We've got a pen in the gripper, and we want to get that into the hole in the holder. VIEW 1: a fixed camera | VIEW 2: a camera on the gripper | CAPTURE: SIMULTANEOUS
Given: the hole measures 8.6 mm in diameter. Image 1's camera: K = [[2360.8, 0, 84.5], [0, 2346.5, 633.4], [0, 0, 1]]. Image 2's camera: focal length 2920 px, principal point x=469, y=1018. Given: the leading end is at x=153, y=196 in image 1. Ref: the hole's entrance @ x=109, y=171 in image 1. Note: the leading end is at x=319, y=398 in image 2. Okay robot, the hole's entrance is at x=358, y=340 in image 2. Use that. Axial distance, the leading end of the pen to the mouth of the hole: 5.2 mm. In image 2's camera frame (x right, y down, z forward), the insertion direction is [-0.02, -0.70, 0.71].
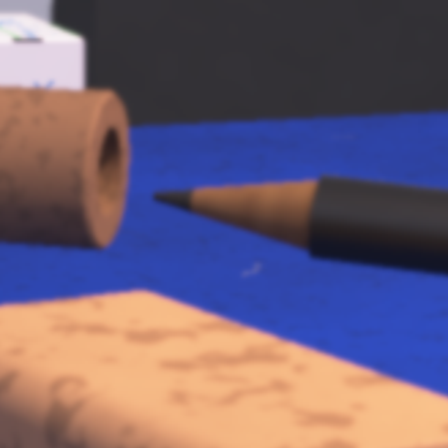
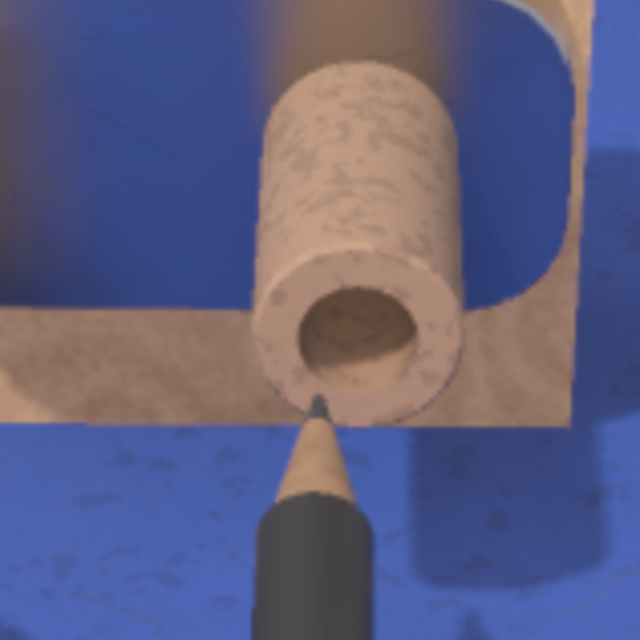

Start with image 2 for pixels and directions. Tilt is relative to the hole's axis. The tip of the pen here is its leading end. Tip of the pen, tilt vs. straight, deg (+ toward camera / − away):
3°
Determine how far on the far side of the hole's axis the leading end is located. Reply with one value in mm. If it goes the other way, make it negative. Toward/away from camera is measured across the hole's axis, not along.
2
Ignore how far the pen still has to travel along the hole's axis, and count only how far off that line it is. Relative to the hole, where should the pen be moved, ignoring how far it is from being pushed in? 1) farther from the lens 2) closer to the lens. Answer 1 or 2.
2
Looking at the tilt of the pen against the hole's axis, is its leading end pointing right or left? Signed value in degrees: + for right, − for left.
0
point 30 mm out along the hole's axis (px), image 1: x=420, y=191
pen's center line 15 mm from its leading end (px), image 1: x=308, y=215
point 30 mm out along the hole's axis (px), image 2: x=355, y=590
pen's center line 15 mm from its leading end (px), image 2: x=315, y=531
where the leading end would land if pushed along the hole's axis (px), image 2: x=320, y=359
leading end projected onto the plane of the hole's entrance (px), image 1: x=101, y=192
